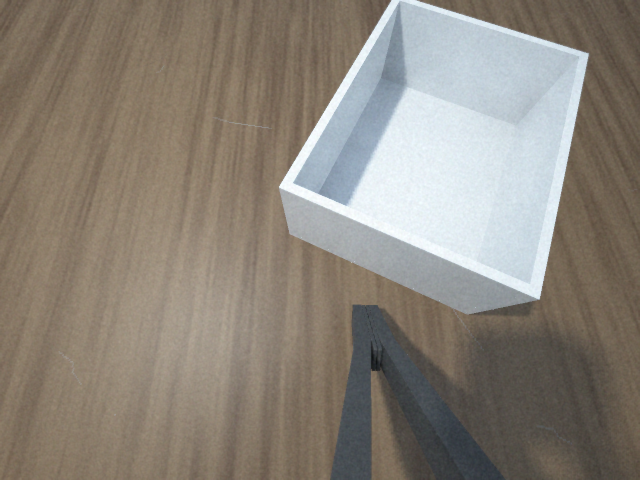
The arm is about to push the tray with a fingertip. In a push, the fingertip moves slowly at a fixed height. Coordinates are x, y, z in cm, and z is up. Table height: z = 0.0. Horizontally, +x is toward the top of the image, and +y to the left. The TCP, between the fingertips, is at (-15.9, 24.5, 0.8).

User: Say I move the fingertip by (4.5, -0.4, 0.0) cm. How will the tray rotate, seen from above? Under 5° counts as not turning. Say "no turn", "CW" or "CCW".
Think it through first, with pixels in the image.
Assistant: The push goes from (364, 314) to (367, 227).
In the image, it goes mostly up.
The center of mass is at (425, 157). Projected to the push's height, it's at (419, 167).
The push's line passes left of the center of mass.
Pushing up, left of the center of mass, turns it clockwise.
Answer: CW

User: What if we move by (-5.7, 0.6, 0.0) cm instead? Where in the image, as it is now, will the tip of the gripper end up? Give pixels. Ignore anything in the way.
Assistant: (356, 458)
